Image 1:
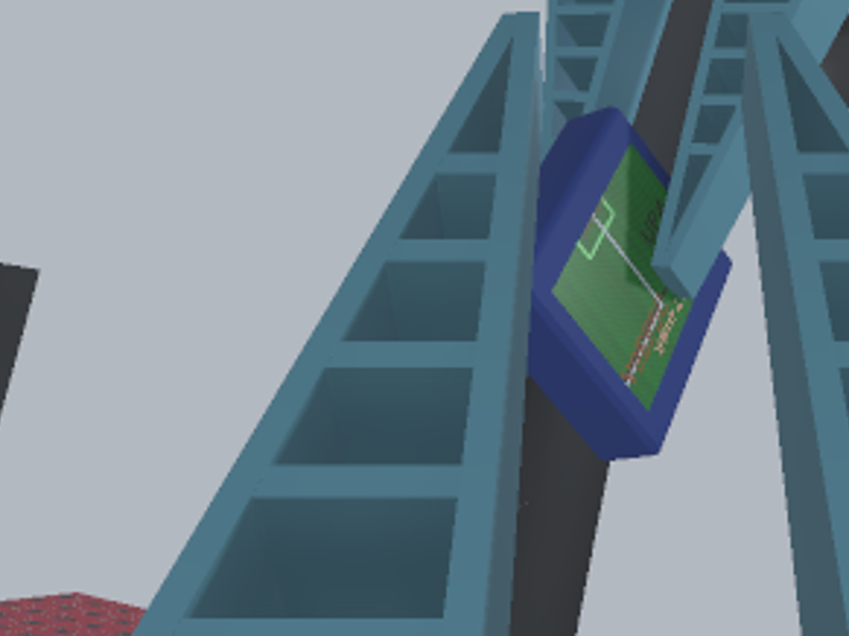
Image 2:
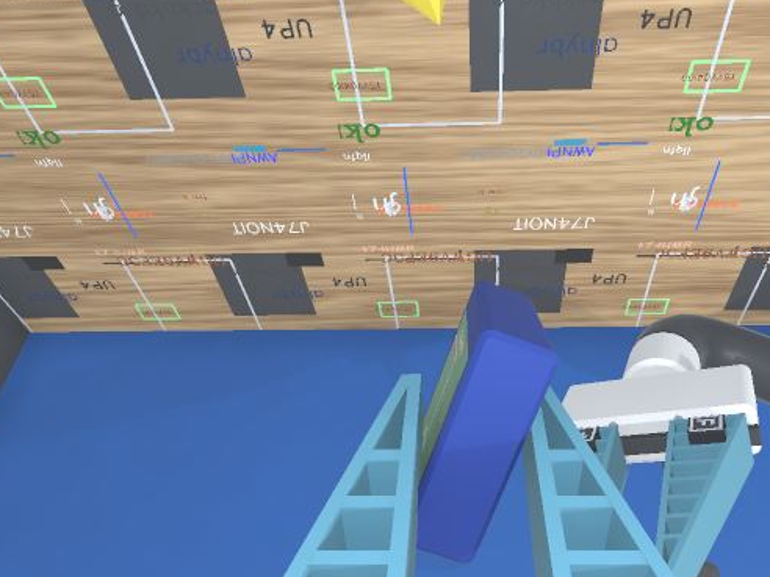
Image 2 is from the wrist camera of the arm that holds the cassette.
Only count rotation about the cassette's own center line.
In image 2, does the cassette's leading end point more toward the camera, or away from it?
Away

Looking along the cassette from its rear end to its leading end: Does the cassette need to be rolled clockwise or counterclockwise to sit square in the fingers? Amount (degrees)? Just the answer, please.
Counterclockwise, 20°

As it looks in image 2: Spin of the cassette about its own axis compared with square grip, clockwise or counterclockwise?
Clockwise

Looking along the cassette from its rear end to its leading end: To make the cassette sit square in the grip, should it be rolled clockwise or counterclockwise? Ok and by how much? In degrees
Counterclockwise, 20°

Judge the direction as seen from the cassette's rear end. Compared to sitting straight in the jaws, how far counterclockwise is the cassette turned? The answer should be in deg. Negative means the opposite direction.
-20
